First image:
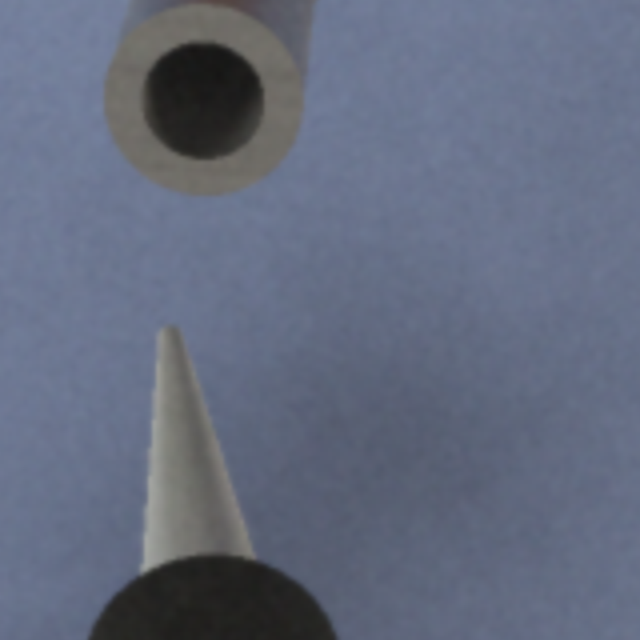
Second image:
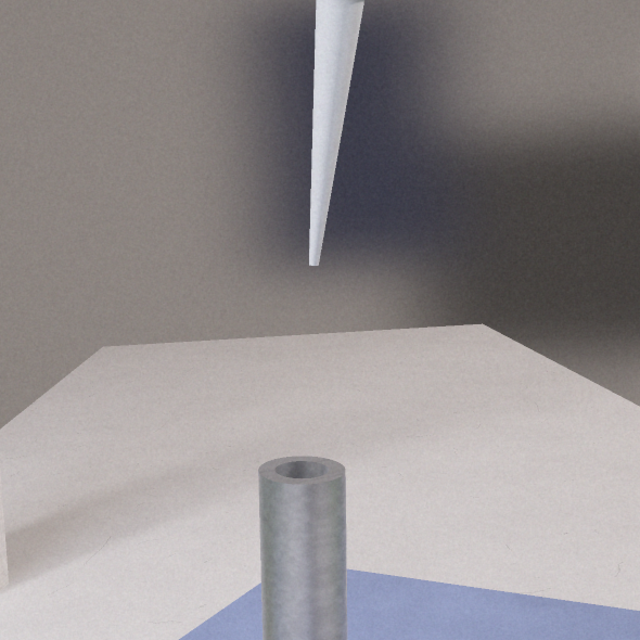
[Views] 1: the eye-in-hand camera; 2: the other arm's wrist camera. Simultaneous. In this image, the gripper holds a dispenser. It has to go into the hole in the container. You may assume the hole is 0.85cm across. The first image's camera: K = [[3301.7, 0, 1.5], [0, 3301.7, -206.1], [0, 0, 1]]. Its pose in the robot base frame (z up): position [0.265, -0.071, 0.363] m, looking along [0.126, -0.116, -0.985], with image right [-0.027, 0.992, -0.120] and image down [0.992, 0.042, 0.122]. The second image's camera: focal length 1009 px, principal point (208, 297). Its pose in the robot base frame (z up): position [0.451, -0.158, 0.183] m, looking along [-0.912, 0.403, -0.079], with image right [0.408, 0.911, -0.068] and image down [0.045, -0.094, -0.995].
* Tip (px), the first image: (170, 336)
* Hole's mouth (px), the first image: (203, 100)
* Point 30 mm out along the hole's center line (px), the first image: (171, 250)
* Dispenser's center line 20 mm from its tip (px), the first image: (188, 483)
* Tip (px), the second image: (313, 265)
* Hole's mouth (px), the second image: (301, 469)
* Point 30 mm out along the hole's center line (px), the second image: (298, 281)
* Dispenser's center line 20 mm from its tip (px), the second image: (327, 129)
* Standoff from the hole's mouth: 33 mm
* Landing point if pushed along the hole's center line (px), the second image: (317, 477)
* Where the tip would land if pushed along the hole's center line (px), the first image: (205, 160)

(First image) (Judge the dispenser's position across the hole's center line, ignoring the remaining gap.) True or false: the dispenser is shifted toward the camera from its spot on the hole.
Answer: False

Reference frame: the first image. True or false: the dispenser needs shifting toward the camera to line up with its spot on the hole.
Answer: True

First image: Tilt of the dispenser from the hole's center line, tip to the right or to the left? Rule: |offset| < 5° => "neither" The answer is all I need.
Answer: Left

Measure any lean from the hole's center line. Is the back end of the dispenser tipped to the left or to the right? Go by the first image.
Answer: right

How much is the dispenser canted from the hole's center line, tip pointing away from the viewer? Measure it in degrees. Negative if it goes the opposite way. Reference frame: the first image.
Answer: 0.0

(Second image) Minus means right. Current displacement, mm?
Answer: -2 mm

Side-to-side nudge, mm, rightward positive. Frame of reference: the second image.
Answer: -2 mm

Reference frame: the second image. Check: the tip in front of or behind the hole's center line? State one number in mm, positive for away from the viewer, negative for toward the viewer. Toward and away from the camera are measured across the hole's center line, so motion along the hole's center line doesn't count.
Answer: -4

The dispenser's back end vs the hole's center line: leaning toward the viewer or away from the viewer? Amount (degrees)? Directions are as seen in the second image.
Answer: 2.4° away

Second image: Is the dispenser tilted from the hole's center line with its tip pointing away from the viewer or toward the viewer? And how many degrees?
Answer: 2.4° toward
